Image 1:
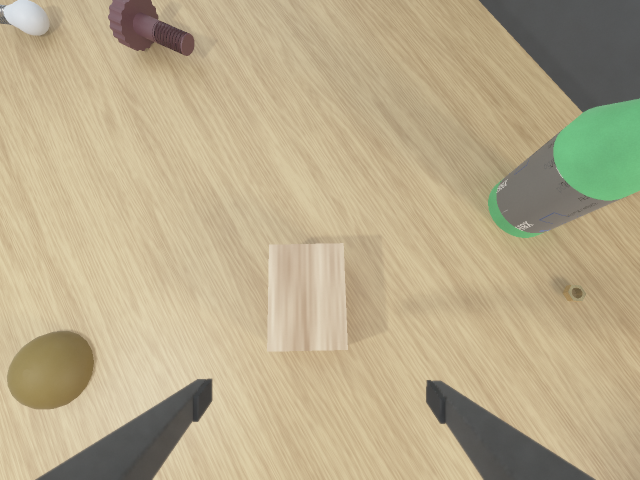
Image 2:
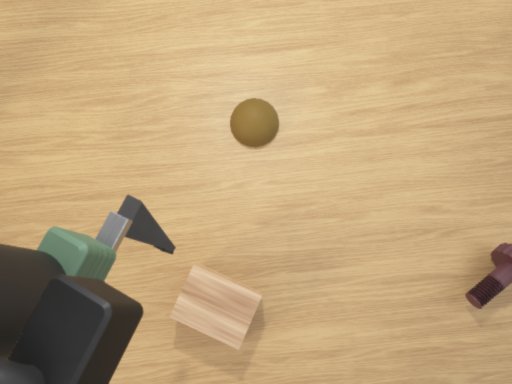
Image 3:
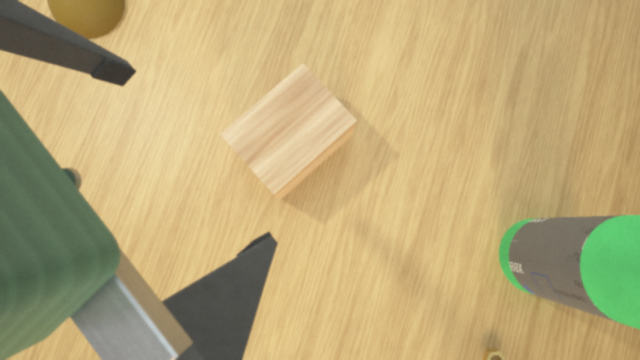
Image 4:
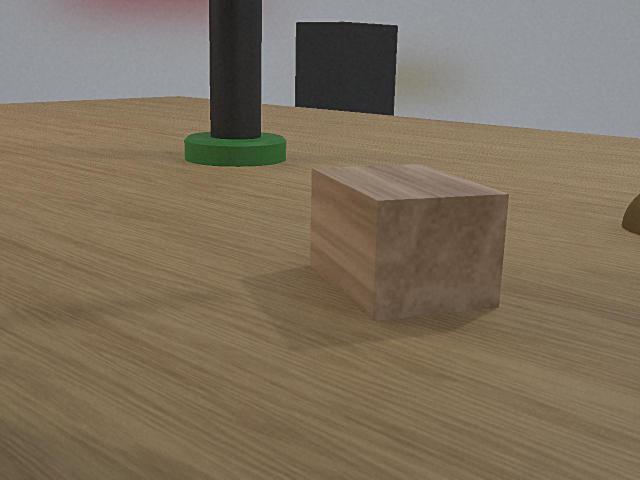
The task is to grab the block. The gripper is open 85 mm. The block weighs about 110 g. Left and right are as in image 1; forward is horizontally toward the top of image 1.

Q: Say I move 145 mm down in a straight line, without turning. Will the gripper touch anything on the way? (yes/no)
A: yes
